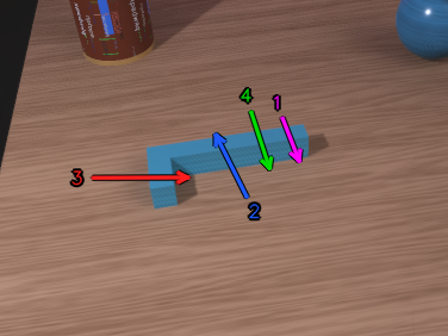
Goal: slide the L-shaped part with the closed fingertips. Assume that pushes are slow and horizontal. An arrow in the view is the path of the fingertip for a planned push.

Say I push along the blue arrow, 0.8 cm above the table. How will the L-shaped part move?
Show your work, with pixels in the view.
The push goes from [246, 196] to [215, 134].
In the view, it goes mostly up.
The center of mass is at [215, 158].
The push's line passes right of the center of mass.
Pushing up, right of the center of mass, turns it counterclockwise.
Answer: It slides, and turns counterclockwise by about 30° (seen from above).
